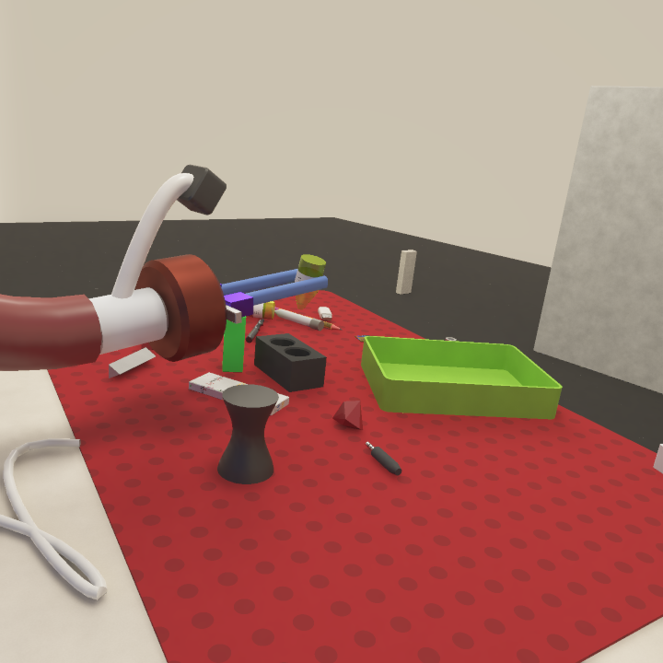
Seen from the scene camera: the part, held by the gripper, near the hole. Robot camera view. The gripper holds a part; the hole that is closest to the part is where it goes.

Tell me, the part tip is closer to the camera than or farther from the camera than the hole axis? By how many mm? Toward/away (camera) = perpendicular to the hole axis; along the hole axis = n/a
Unclear from this view: somewhere between 9.0 mm closer and 4.0 mm farther. I'd look again from closer, or from another side.
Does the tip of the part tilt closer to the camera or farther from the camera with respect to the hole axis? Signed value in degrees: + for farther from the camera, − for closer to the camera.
8
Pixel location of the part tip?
(300, 308)
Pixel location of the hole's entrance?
(297, 351)
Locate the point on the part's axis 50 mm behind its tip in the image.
(313, 260)
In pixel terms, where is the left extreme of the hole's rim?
(285, 350)
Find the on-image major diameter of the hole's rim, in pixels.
25 px
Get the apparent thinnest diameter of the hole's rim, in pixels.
8 px
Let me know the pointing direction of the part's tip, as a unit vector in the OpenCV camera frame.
[-0.26, 0.87, 0.43]
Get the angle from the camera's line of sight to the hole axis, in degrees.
70 deg
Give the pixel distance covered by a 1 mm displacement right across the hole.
1.0
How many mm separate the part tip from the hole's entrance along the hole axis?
45.4 mm
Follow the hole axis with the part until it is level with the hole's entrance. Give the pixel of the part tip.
(296, 352)
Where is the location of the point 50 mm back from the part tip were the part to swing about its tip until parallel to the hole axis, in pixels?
(305, 256)
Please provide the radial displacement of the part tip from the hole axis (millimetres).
3.8 mm
